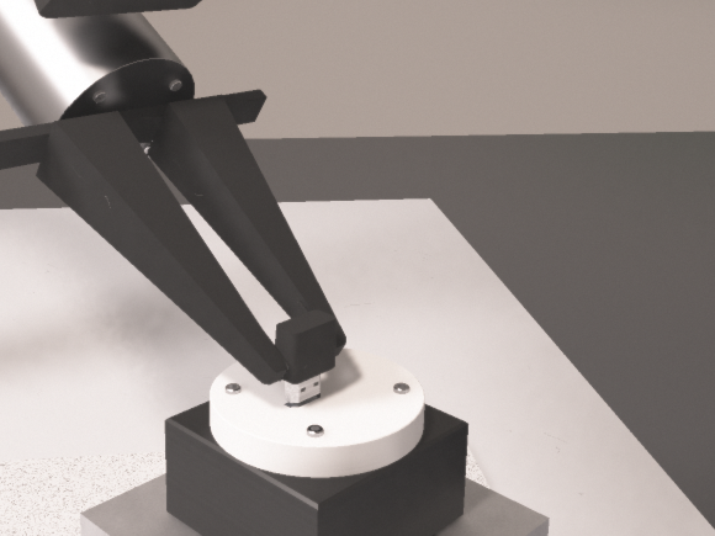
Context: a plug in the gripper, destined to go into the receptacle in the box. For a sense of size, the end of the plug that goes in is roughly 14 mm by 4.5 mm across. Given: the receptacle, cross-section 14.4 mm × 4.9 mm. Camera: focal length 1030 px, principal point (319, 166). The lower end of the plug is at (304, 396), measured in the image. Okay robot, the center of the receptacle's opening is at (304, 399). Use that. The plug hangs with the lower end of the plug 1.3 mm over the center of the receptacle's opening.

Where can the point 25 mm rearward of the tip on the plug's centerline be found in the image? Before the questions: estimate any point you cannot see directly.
(306, 327)
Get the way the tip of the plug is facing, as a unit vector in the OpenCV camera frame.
[-0.02, 0.96, 0.26]
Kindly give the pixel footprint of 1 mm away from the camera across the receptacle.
1.4
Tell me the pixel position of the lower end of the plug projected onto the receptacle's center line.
(304, 396)
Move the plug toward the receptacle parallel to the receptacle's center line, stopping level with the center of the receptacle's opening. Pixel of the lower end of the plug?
(304, 399)
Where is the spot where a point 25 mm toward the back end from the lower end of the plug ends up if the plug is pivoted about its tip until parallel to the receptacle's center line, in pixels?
(305, 326)
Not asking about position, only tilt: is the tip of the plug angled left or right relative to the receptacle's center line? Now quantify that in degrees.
0 degrees
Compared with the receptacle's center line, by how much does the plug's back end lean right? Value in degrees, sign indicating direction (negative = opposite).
0
